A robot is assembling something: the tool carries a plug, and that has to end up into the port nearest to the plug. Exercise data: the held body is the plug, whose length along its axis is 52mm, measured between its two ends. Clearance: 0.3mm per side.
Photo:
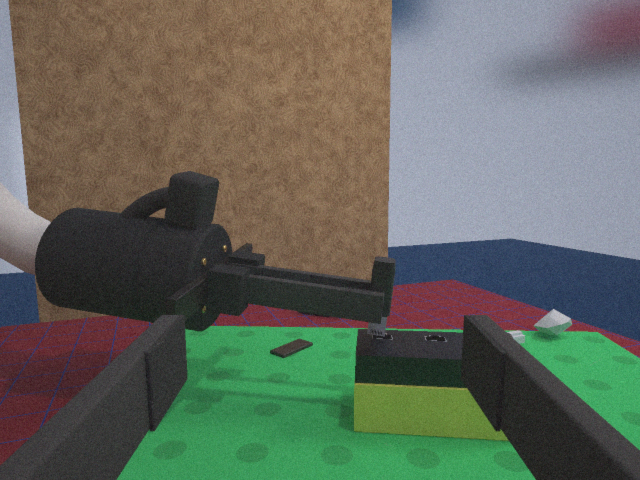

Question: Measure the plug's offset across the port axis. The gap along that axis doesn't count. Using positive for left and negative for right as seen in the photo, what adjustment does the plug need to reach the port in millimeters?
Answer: -4.0 mm
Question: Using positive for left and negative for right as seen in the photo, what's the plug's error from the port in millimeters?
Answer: +4.0 mm
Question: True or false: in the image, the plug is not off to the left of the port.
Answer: False
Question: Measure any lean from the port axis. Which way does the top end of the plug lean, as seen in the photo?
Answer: Right
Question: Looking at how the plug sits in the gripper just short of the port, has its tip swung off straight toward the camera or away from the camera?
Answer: Its tip has swung 6° away from the camera.
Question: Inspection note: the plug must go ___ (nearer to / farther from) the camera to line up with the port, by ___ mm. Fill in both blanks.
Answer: Nearer to, 3.4 mm
